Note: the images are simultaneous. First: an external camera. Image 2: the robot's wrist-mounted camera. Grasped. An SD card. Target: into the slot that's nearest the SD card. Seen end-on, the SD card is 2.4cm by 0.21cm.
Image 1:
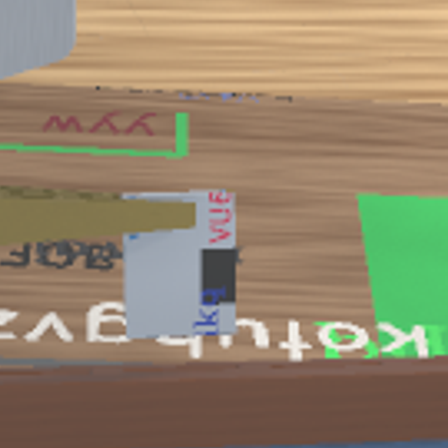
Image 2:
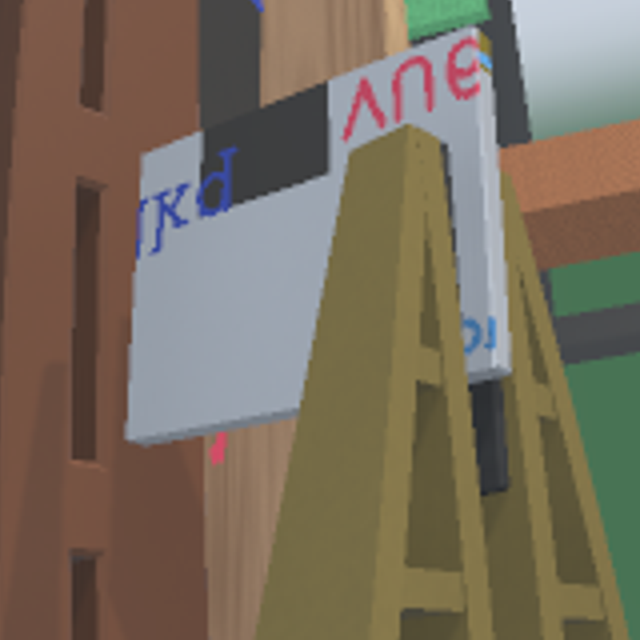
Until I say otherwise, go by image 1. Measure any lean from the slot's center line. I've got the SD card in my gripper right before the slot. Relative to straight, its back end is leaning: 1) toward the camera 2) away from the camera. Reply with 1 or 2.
1
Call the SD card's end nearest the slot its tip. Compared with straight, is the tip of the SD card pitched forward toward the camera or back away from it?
The tip is pitched back away from the camera.
